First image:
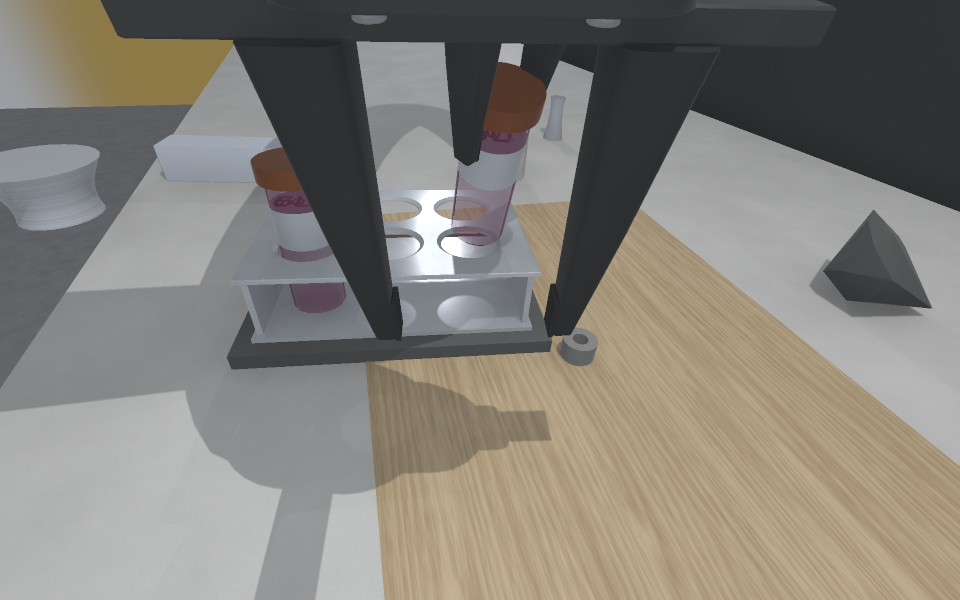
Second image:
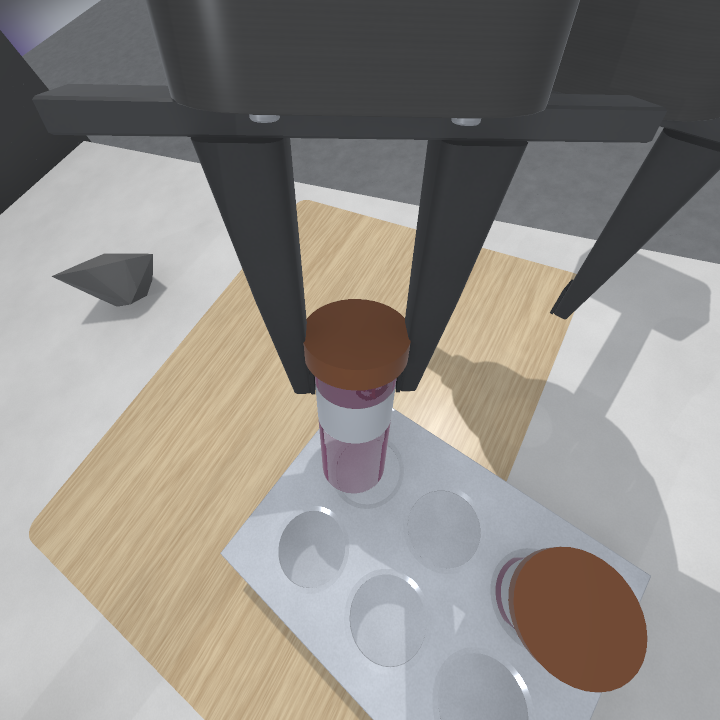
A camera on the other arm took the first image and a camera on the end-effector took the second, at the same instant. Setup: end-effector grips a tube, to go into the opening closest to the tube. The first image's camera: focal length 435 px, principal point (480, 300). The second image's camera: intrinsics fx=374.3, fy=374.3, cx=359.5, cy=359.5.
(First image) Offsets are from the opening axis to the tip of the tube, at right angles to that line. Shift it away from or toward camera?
Toward

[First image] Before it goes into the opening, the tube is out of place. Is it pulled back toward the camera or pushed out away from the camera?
Pushed out

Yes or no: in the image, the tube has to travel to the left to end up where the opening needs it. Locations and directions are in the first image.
Yes

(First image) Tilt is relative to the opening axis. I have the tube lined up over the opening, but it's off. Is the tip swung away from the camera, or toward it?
Away from the camera.

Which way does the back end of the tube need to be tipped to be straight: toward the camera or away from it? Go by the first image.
The back end needs to be tipped away from the camera.

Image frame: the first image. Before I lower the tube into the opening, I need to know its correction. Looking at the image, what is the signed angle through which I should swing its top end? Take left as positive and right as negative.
5°

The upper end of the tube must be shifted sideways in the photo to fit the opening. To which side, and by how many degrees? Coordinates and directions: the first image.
Left, 5°

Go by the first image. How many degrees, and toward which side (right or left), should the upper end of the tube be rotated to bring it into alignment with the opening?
5° to the left
